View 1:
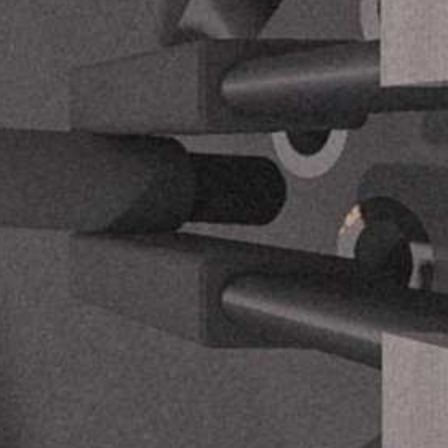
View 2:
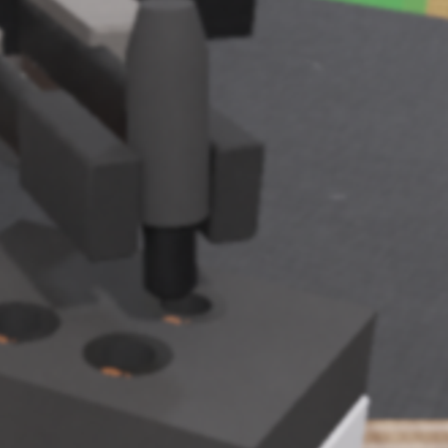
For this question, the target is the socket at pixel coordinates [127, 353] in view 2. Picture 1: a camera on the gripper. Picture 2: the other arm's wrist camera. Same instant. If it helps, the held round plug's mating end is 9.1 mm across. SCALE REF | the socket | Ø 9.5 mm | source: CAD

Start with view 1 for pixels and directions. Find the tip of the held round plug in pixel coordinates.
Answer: [269, 191]
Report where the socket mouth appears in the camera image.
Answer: [307, 121]
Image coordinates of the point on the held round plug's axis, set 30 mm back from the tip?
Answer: [43, 179]
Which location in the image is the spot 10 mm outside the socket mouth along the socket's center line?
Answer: [233, 119]
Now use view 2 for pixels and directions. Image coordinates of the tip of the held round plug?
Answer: [170, 292]
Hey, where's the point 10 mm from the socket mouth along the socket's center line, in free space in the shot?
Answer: [129, 298]
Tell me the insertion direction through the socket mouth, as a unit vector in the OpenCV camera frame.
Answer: [-0.05, 0.80, 0.59]
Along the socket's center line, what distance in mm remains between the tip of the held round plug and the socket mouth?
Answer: 7.7 mm
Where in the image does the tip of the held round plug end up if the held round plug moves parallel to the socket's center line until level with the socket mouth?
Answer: [168, 333]
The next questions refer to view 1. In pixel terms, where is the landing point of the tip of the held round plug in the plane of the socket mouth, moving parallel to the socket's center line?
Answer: [329, 192]
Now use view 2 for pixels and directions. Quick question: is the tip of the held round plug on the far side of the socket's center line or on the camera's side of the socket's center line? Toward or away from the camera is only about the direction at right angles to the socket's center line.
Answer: Far side
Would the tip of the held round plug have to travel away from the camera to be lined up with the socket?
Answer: No
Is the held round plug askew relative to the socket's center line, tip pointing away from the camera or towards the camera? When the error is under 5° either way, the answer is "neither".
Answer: neither
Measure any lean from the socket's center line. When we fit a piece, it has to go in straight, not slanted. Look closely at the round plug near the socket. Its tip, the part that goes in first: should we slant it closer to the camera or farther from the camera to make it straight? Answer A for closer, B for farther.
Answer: B
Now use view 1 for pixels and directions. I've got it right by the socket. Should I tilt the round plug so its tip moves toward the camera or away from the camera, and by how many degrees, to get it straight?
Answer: Tip toward the camera, 3°
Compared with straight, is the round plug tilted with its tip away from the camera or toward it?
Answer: It's tilted with its tip away from the camera.
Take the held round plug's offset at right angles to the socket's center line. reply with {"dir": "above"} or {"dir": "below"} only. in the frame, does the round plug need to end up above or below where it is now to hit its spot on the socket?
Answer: {"dir": "above"}
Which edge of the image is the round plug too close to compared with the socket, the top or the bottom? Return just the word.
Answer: bottom
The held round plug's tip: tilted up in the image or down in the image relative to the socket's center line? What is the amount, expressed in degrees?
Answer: Down, 2°
